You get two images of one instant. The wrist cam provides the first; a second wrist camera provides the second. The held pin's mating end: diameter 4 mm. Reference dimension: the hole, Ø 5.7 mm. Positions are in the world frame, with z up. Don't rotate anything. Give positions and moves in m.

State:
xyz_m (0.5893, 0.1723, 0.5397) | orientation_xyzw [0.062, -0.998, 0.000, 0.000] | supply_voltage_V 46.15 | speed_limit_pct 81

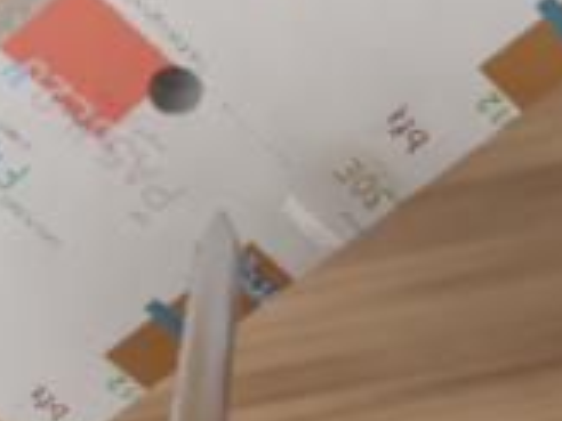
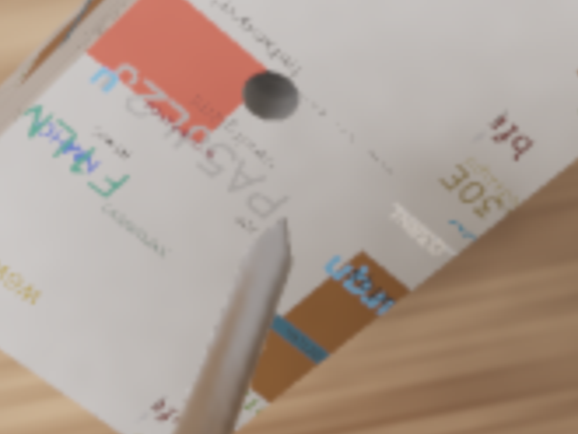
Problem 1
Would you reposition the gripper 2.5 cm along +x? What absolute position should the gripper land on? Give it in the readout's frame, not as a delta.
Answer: (0.6143, 0.1723, 0.5397)
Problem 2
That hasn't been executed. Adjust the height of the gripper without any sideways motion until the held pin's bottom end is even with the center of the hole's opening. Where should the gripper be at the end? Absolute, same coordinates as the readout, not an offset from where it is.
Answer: (0.5893, 0.1723, 0.5162)
